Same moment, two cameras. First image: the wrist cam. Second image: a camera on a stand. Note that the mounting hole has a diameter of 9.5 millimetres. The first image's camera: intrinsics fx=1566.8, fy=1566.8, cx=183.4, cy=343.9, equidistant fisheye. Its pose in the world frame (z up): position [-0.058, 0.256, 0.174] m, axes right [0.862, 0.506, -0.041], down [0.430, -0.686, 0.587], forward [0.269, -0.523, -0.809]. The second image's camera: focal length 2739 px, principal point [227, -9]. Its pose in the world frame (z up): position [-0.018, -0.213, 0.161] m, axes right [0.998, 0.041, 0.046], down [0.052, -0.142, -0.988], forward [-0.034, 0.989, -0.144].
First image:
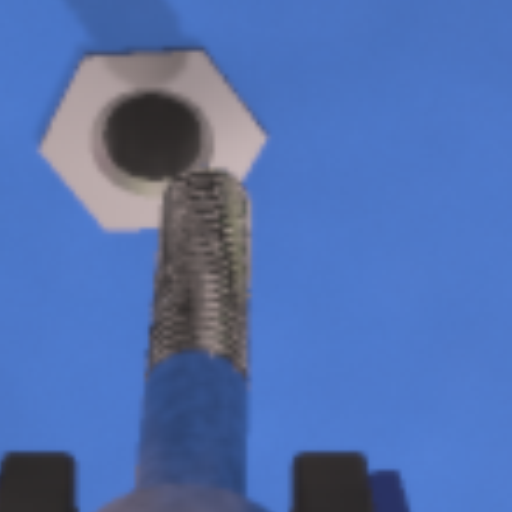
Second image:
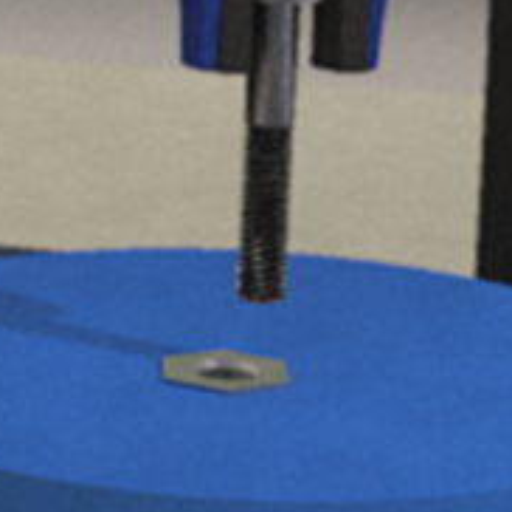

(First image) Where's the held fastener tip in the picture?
[206, 202]

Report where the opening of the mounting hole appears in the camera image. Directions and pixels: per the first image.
[152, 143]

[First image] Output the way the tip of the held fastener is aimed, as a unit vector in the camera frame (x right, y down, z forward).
[0.04, -0.59, 0.81]

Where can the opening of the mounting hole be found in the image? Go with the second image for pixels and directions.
[225, 369]

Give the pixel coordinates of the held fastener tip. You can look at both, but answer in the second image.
[260, 298]

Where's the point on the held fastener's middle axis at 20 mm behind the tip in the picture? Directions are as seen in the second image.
[266, 169]

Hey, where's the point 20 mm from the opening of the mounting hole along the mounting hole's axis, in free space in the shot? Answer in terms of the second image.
[231, 240]

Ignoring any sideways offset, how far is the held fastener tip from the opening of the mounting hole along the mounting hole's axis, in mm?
10.5 mm

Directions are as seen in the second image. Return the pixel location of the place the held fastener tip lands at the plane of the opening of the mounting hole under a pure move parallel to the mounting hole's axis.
[257, 366]

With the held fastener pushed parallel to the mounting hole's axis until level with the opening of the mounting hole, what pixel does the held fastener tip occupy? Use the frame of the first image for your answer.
[209, 145]

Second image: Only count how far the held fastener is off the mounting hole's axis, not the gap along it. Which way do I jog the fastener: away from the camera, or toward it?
toward

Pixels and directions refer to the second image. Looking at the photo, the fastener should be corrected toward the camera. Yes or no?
Yes

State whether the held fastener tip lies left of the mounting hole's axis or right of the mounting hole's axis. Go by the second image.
Right

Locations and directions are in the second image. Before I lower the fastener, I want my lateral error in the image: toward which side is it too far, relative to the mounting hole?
The right.
